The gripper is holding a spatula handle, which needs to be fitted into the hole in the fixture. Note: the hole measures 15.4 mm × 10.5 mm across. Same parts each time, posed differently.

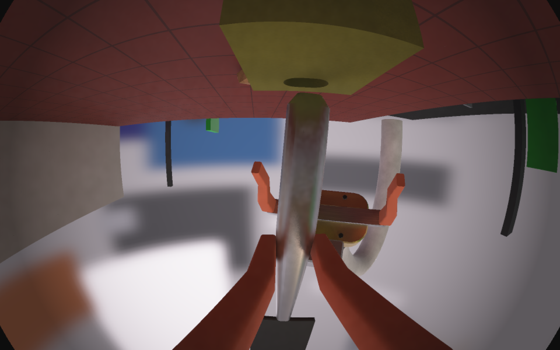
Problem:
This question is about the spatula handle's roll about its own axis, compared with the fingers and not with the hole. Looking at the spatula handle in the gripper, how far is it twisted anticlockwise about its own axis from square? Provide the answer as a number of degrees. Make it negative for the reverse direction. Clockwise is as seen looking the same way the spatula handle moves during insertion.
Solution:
0

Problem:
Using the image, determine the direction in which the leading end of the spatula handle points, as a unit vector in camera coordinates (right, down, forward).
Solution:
[0.09, -0.98, -0.15]

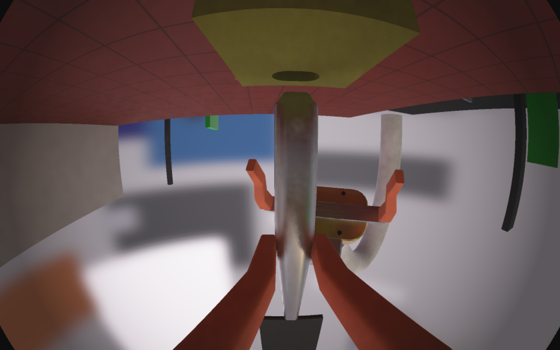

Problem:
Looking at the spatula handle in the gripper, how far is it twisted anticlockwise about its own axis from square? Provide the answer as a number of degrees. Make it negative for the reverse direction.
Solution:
0

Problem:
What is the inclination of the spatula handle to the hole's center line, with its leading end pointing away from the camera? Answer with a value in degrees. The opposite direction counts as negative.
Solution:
0

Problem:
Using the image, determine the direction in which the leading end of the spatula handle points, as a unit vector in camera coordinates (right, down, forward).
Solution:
[0.00, -0.99, -0.17]

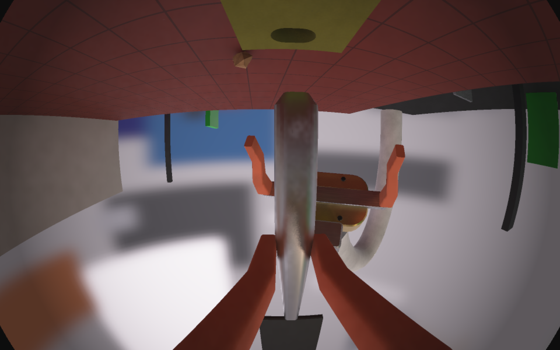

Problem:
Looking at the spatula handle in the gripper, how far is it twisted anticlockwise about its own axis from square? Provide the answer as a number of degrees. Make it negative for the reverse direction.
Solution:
0

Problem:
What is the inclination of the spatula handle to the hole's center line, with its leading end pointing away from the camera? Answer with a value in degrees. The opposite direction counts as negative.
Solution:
0

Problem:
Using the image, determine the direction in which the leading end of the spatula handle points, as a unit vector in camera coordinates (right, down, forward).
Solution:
[0.00, -0.99, -0.17]

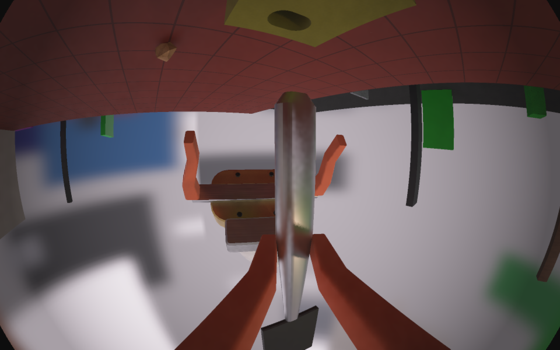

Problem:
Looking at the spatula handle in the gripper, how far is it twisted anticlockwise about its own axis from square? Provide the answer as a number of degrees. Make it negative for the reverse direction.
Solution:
-28

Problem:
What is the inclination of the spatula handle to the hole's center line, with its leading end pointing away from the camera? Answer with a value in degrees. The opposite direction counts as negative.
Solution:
0

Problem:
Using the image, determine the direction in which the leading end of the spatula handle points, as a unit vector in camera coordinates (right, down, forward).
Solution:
[0.00, -0.99, -0.16]

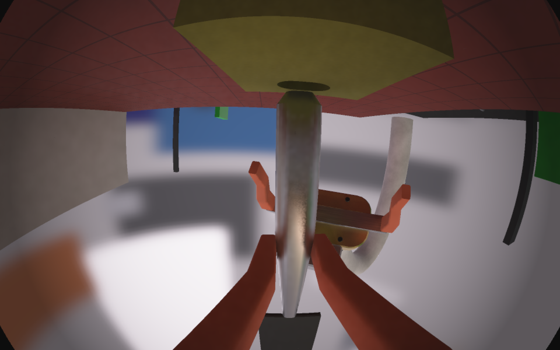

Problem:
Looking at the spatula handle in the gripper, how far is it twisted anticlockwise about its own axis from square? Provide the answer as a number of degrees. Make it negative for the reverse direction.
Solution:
0

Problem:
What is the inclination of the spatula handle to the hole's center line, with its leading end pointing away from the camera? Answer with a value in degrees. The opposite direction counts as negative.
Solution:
-1

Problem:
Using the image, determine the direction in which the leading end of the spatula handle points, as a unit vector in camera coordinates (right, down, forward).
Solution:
[0.02, -0.98, -0.21]

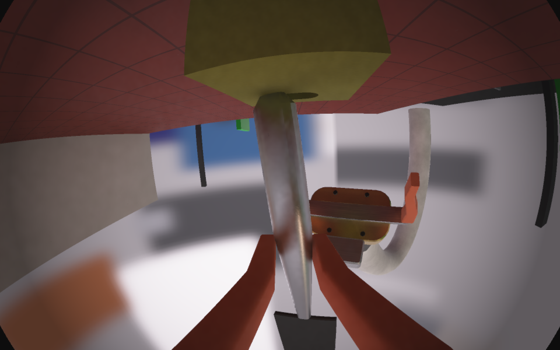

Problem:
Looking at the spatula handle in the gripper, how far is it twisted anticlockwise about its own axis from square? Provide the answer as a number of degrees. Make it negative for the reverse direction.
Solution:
19

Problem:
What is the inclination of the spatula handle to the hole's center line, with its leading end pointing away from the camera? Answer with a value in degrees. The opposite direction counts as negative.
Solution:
0

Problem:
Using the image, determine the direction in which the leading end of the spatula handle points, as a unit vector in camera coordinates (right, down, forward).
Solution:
[-0.15, -0.97, -0.17]

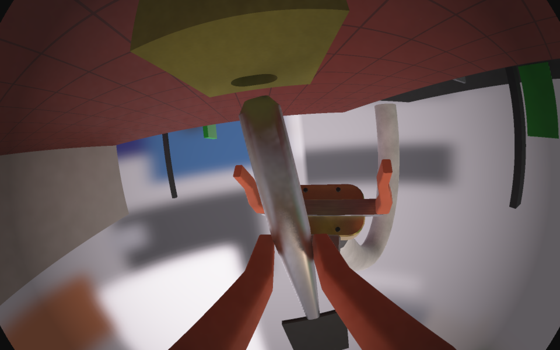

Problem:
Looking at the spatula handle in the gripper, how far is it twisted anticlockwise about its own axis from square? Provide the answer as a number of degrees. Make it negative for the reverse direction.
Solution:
0

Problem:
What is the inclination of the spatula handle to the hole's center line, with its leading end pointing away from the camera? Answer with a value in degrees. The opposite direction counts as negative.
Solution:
2

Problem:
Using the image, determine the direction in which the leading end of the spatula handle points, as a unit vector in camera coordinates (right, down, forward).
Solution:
[-0.25, -0.96, -0.14]

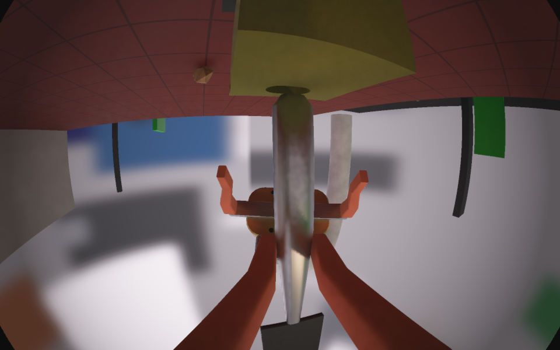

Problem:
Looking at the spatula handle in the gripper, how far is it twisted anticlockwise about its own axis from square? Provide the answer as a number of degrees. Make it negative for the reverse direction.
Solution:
-15

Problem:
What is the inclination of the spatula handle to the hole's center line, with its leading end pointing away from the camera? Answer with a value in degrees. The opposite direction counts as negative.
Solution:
4

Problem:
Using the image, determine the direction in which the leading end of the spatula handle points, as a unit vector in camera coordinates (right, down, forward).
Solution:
[-0.02, -0.99, -0.10]
